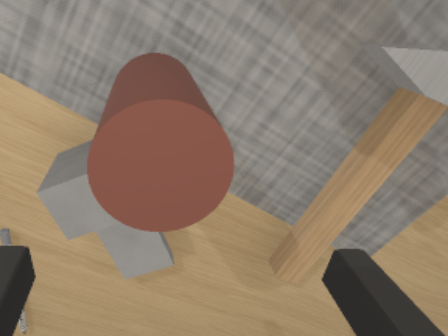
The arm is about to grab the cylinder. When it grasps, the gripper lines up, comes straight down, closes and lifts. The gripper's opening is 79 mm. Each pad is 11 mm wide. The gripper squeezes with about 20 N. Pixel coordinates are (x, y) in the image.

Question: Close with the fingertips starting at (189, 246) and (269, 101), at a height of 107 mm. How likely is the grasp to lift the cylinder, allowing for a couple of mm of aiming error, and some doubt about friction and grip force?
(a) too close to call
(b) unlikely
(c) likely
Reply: b
